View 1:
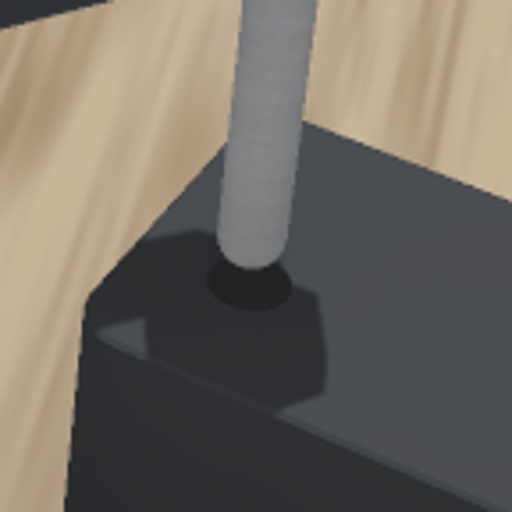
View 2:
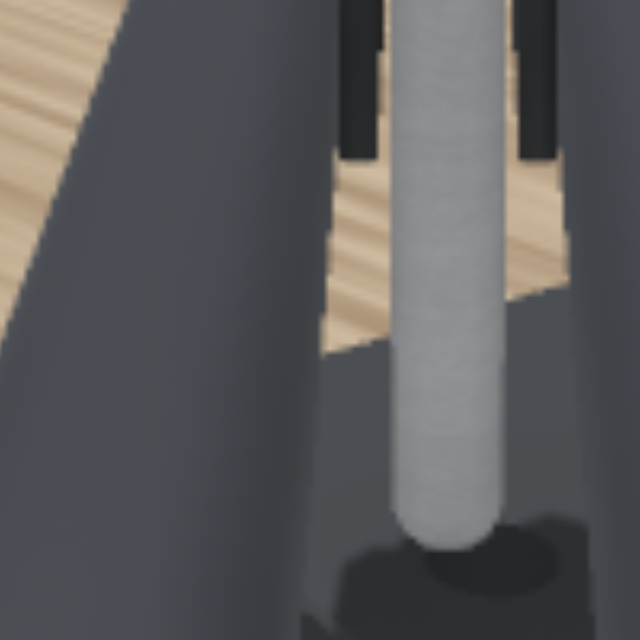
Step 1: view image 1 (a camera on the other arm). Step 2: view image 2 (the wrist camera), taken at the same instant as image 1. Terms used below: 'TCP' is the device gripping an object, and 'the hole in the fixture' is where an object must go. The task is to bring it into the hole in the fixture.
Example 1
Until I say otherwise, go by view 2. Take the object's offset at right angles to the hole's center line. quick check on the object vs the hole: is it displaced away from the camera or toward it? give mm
away from the camera, 1.1 mm

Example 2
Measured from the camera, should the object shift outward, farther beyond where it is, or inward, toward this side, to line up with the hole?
Inward

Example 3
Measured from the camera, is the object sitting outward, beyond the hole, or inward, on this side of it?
Outward

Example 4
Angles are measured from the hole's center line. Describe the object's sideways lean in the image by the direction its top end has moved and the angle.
Left, 2°

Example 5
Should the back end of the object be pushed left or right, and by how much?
Right, 2°

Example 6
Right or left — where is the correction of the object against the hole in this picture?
Right
